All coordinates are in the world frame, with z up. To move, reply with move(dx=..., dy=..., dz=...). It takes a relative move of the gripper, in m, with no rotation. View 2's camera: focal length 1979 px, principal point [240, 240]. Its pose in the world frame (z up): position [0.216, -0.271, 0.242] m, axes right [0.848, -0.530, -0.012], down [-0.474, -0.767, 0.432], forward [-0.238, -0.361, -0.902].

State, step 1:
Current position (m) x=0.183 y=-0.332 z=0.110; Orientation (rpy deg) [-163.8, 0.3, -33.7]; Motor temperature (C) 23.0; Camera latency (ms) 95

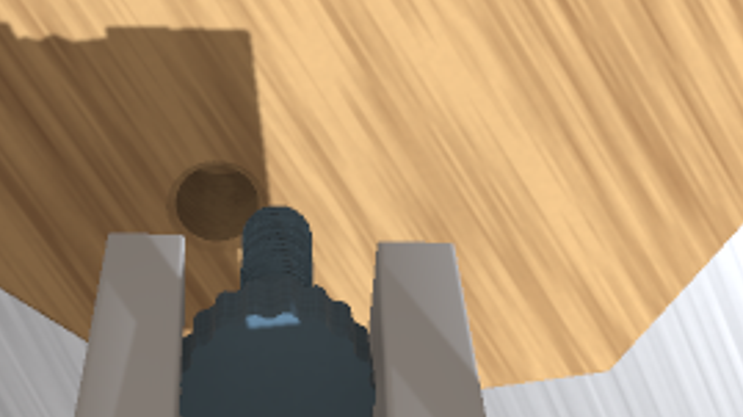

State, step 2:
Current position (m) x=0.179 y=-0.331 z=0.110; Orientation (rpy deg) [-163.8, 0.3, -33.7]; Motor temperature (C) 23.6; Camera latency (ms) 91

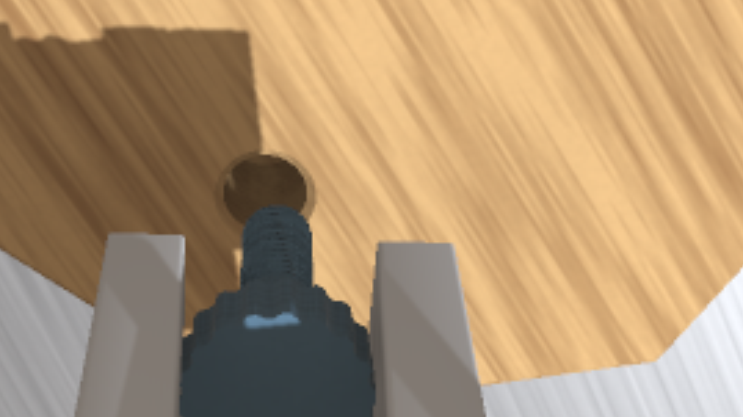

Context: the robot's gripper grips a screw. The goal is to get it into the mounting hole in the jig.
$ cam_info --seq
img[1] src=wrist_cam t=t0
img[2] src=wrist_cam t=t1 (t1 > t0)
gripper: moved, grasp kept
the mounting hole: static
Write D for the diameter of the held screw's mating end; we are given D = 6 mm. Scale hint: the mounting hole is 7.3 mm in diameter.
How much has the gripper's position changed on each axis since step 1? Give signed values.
x=-0.004 y=0.001 z=0.000
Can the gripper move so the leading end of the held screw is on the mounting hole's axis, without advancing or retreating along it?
move(dx=-0.001, dy=0.001, dz=0.000)
